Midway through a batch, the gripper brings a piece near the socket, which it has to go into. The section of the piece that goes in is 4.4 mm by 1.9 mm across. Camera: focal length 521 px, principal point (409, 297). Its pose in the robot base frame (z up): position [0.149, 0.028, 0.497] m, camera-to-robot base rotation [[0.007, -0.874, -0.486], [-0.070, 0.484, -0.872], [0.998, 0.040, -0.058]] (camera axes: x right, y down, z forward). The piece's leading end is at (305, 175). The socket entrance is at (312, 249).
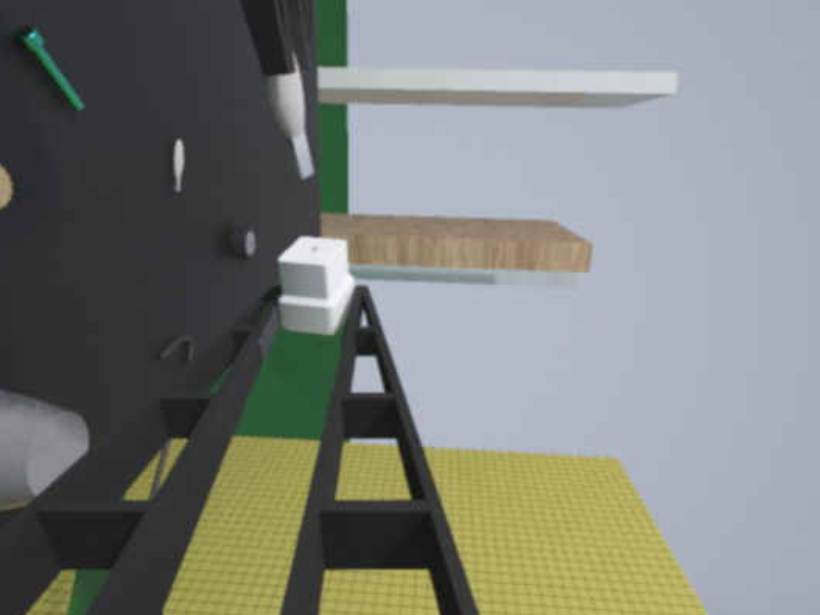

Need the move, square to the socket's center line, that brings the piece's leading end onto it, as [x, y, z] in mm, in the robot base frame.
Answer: [0.0, -9.0, -2.7]

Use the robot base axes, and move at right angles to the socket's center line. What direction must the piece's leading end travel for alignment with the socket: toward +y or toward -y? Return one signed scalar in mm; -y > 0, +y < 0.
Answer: +9.0

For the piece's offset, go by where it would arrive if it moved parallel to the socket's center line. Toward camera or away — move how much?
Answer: 9.4 mm away from the camera.

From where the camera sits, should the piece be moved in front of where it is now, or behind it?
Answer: behind

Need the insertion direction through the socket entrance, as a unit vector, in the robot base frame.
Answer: [-1.00, 0.00, 0.01]

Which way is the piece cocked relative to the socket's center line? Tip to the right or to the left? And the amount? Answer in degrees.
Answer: 7.5 deg right

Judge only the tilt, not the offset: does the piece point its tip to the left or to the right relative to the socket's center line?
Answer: right

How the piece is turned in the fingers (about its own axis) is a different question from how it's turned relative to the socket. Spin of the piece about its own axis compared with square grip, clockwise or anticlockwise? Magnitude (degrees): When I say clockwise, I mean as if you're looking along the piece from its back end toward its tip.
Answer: Can't tell exactly from this view: somewhere between 38.0 deg clockwise and 5.0 deg anticlockwise. I'd look again from closer, or from another side.

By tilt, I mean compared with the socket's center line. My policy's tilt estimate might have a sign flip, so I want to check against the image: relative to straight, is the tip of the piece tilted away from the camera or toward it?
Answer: The tip is tilted away from the camera.

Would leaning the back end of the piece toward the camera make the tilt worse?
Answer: Yes

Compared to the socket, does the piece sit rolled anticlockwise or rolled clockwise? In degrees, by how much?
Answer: Can't tell exactly from this view: somewhere between 55.0 deg clockwise and 12.0 deg clockwise. I'd look again from closer, or from another side.
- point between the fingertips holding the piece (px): (291, 70)
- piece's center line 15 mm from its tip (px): (291, 117)
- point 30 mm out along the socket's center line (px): (302, 147)
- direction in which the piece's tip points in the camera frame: [0.12, 0.81, 0.57]
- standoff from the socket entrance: 24.9 mm
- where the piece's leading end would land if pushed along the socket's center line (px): (314, 262)
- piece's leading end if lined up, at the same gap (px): (304, 166)
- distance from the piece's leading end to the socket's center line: 9.4 mm
